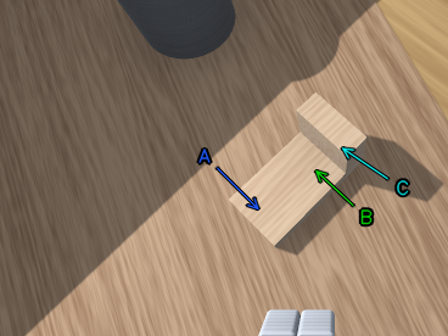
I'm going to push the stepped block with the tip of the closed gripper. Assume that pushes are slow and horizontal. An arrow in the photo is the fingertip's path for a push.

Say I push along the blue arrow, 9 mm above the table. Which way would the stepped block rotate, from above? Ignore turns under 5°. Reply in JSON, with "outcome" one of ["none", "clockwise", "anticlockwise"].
{"outcome": "anticlockwise"}
